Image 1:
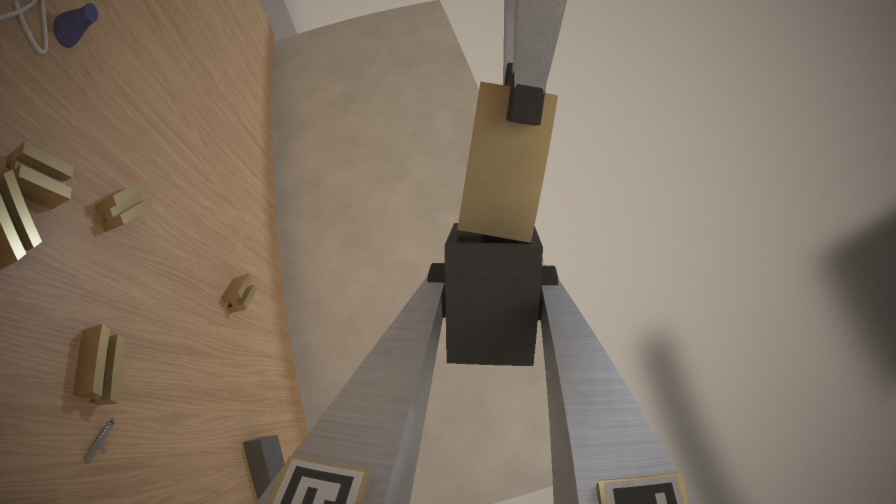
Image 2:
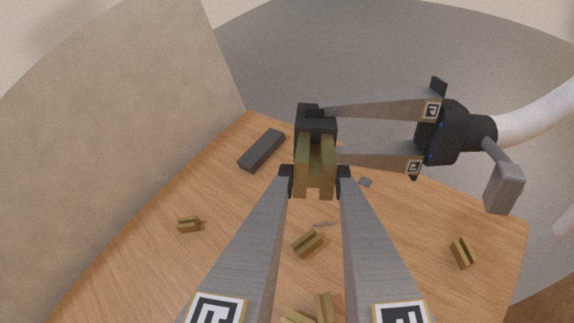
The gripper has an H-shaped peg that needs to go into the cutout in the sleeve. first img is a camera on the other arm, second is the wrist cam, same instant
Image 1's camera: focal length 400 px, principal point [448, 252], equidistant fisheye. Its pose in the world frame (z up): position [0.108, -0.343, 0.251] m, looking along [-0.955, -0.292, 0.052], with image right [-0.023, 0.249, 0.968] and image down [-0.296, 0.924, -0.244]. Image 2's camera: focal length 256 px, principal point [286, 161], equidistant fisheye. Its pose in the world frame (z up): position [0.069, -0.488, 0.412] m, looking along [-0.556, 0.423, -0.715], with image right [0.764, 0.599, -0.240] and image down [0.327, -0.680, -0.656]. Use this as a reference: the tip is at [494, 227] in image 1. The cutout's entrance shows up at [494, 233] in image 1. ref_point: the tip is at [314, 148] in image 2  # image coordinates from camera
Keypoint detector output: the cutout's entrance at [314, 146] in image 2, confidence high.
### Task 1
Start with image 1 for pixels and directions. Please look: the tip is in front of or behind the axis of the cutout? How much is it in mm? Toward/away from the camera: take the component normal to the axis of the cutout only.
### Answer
0.0 mm

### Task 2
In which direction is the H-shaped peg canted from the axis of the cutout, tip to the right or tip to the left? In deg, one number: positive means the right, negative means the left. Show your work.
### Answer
Tip at [494, 227]
30 mm back along its center line: [508, 144]
If it were straight, that would be at [495, 142]
The difference has a component of 13.8 px to the right
At about 2.91 px/mm, that's 13.8 / 2.91 = 4.7 mm
Its back end leans asin(4.7 / 30) = 9° that way, so its tip points to the left
Final answer: -9
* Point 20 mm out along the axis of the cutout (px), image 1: [494, 177]
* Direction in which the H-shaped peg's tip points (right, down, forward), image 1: [-0.15, 0.94, 0.30]
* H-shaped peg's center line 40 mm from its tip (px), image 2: [314, 175]
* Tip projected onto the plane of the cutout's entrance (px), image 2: [314, 146]
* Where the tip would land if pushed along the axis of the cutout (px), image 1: [494, 233]

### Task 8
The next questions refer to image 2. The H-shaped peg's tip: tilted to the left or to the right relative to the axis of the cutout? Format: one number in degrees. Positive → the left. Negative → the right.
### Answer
0
